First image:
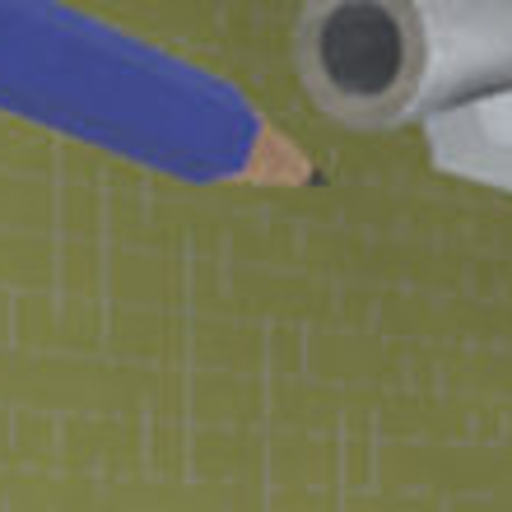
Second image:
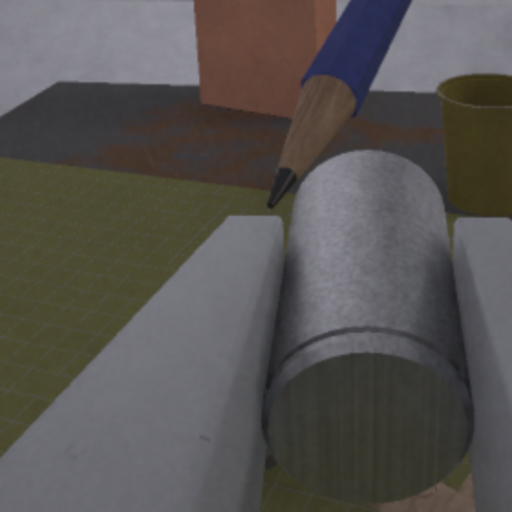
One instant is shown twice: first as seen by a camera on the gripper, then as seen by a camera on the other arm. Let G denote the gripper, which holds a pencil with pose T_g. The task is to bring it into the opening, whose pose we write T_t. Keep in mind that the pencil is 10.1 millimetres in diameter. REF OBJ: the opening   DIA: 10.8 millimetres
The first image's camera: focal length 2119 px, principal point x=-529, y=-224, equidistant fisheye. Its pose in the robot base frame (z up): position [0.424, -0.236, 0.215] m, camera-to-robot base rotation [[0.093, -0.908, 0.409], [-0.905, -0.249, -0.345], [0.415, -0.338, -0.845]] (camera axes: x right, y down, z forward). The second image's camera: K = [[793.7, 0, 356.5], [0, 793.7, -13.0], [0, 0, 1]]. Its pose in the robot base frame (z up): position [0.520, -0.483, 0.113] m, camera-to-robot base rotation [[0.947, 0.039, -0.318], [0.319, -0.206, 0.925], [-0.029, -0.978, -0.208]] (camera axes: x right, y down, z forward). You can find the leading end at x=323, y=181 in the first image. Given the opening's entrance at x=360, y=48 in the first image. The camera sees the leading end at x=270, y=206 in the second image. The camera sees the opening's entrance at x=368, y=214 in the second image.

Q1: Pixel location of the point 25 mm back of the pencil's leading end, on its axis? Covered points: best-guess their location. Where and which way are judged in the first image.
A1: x=207, y=131

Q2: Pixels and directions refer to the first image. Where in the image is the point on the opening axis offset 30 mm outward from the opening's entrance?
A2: x=196, y=75

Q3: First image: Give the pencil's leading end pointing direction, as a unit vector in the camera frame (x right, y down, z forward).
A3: [0.75, 0.33, 0.58]

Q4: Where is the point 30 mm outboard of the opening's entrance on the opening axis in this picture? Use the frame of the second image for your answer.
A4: x=369, y=97

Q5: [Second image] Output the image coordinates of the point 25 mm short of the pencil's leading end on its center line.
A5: x=332, y=91

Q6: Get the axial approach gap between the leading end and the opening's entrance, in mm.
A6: 8

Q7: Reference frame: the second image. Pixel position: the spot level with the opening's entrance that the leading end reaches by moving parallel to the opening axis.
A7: x=262, y=243

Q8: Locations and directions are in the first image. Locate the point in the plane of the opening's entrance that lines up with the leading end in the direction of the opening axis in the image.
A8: x=361, y=171

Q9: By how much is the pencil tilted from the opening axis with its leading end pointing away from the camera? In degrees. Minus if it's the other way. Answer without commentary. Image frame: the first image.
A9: 9

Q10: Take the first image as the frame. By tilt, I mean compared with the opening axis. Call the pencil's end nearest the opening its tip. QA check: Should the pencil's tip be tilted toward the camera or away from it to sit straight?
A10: The tip should be tilted 9° toward the camera.

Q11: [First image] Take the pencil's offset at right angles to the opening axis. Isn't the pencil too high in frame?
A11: No

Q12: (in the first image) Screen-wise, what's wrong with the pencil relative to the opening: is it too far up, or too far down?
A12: It's too far down on the screen.

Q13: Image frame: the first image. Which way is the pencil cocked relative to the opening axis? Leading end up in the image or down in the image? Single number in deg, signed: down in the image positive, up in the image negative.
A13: 17

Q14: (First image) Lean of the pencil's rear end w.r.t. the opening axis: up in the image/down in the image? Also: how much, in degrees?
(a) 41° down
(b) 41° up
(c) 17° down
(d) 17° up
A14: d

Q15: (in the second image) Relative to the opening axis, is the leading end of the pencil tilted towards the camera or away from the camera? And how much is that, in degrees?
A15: 13° away

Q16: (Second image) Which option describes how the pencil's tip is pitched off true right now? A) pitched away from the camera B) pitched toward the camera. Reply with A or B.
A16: A
